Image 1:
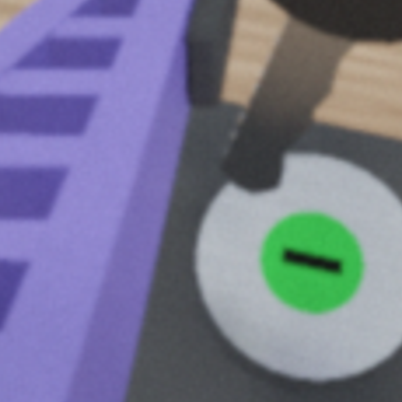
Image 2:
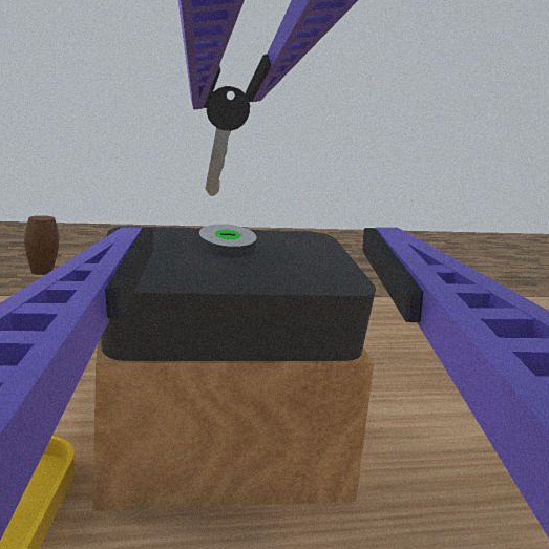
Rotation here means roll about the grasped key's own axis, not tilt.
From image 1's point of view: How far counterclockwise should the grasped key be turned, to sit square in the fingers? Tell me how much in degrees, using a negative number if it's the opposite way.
+12
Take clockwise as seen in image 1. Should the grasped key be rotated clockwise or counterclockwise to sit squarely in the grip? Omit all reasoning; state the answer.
Counterclockwise
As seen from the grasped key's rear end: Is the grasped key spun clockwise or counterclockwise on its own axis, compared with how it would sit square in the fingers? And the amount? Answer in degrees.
Clockwise, 12°
